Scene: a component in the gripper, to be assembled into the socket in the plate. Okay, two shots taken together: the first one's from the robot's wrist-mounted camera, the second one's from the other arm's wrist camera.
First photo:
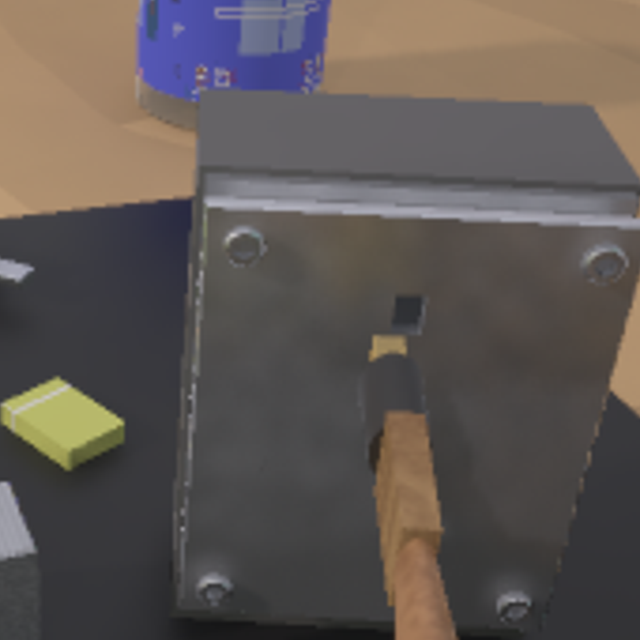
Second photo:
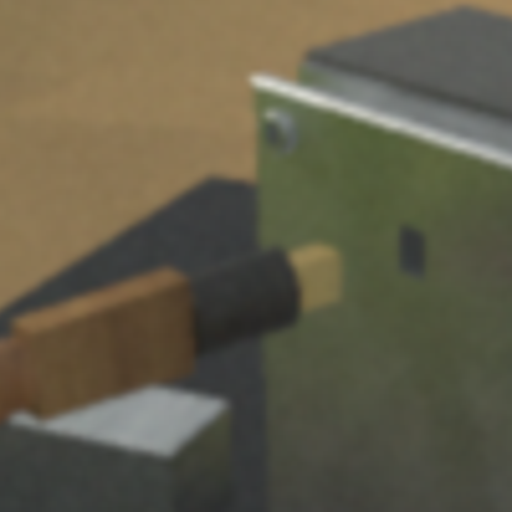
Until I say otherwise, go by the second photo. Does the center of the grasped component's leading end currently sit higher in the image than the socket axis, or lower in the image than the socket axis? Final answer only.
higher

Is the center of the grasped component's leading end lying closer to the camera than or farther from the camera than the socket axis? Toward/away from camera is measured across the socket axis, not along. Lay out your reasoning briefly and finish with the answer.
The second photo: tip at [330, 270], socket at [413, 253]
The first photo: tip at [386, 354], socket at [408, 314]
Let g be the gap along the axis, d the offset away from the second photo's camera, and s the offset downward in the second photo
s ≈ -1.5 mm
In the second photo it looks 9.7 mm out along the axis: 0.76 g + 0.65 d = 9.7
In the first photo it looks -4.0 mm across the axis (right is positive): -0.99 d + 0.16 s = -4.0
Solving: g = 9.5 mm, d = 3.8 mm
Final answer: farther
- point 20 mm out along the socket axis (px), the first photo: [429, 397]
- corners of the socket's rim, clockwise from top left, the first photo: [396, 294], [427, 296], [420, 334], [389, 333]
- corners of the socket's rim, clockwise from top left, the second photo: [400, 224], [425, 233], [425, 281], [400, 272]
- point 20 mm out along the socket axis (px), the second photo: [287, 301]
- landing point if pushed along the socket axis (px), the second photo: [389, 248]
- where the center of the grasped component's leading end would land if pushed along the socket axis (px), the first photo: [378, 317]

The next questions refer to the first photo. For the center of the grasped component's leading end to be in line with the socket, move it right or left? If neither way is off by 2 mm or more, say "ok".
right

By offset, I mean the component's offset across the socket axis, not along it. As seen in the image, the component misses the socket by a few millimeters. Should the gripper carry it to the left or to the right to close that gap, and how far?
To the right, 4.0 mm

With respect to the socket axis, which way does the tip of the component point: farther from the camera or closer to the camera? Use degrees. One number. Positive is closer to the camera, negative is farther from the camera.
-1
